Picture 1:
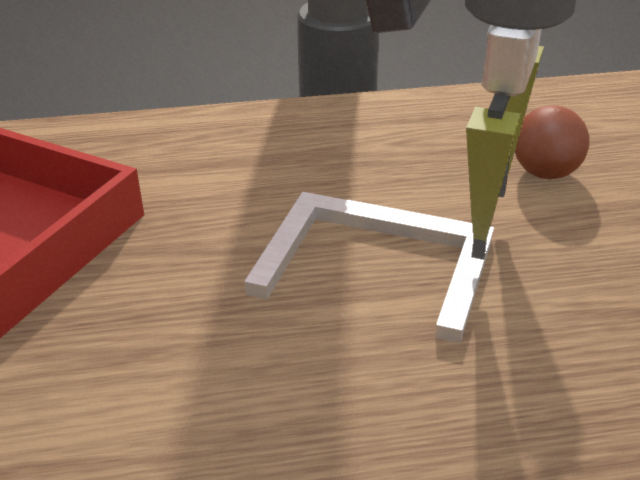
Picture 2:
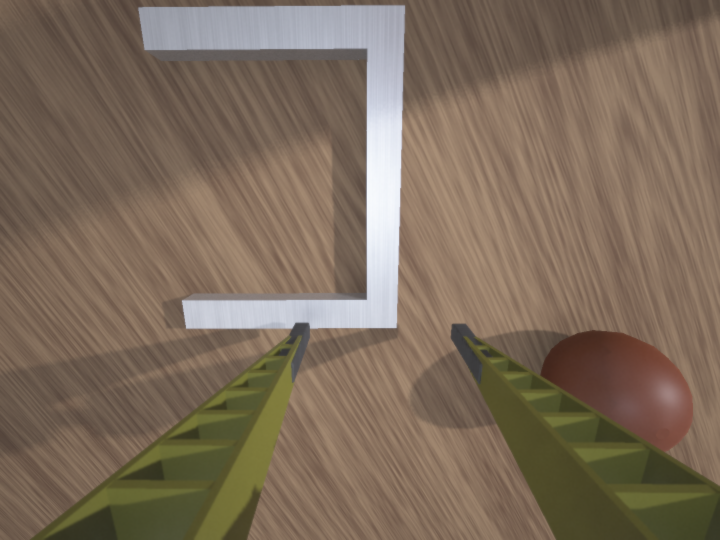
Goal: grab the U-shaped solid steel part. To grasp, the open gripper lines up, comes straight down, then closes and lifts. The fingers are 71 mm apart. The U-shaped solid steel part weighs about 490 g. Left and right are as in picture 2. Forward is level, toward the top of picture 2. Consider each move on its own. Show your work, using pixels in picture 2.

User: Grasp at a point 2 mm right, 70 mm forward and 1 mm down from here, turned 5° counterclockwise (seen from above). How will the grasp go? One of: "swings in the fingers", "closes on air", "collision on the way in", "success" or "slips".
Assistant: Open fingertips: (309, 194) and (465, 179)
Their height above the table: 20 mm
Way in: clear.
Between the pads: nothing. They close 8 mm short of it.
Answer: closes on air

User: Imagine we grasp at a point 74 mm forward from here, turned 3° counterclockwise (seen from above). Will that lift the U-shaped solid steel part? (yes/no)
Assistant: Open fingertips: (303, 182) and (462, 173)
Their height above the table: 21 mm
Way in: clear.
Between the pads: nothing. They close 9 mm short of it.
Answer: no
